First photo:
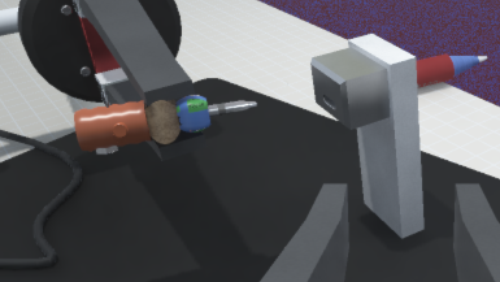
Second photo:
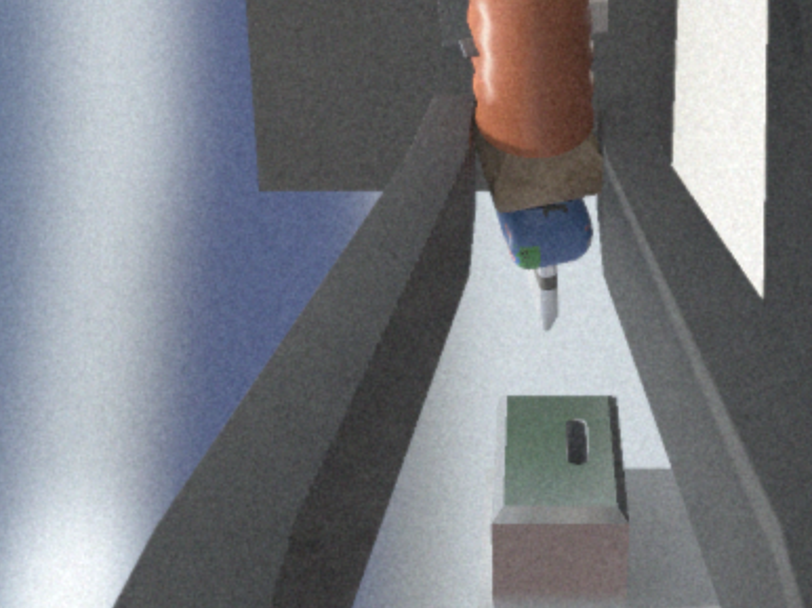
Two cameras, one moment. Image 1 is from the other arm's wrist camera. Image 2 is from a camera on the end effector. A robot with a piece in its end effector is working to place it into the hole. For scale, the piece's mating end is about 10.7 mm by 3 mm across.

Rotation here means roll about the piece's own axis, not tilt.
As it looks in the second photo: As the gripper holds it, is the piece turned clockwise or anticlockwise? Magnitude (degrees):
Anticlockwise, 14°

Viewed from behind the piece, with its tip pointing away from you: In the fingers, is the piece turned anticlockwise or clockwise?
Anticlockwise

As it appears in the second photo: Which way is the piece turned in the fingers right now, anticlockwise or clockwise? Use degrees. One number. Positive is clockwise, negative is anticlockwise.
-14

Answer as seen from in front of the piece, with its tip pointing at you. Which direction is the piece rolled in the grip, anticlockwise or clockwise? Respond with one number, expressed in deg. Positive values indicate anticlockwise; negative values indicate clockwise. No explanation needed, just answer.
-14
